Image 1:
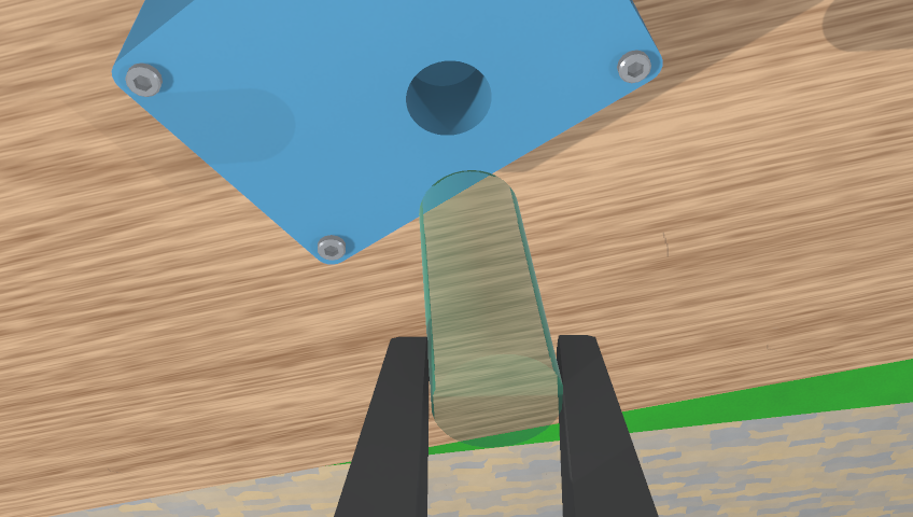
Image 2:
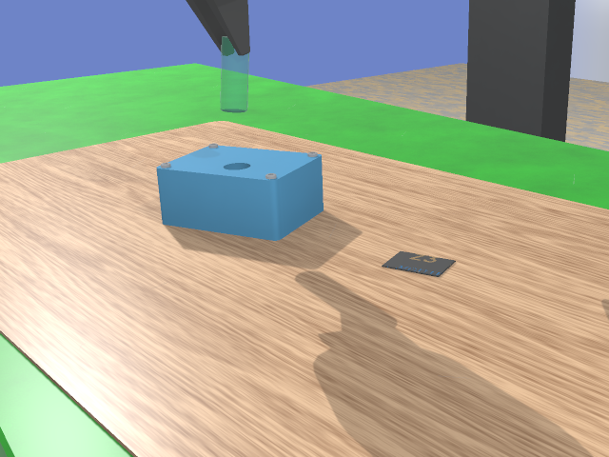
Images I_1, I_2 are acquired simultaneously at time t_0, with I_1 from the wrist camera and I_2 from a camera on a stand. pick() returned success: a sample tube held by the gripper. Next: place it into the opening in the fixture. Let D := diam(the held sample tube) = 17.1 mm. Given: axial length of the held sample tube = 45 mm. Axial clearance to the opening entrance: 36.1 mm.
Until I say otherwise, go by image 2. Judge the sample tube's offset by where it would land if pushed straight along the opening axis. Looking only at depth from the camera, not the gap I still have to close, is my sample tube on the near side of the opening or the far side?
It's on the near side.

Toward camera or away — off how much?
1.0 mm toward the camera.

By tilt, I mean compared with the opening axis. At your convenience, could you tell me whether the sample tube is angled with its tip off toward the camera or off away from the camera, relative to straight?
Toward

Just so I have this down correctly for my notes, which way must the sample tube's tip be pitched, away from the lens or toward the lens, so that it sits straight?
Away

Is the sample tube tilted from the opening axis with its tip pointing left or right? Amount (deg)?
Left, 5.6°

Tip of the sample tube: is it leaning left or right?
Left.
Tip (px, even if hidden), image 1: (468, 210)
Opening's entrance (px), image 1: (448, 99)
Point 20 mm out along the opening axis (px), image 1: (455, 156)
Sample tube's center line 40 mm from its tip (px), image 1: (494, 376)
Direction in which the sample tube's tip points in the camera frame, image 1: [-0.07, -0.60, 0.80]
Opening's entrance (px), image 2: (236, 166)
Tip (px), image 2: (233, 110)
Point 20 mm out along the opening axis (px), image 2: (234, 135)
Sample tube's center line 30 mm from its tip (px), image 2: (235, 61)
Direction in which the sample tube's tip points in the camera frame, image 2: [-0.05, 0.96, 0.29]
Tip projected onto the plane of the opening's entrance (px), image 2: (237, 166)
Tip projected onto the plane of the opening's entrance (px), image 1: (454, 98)
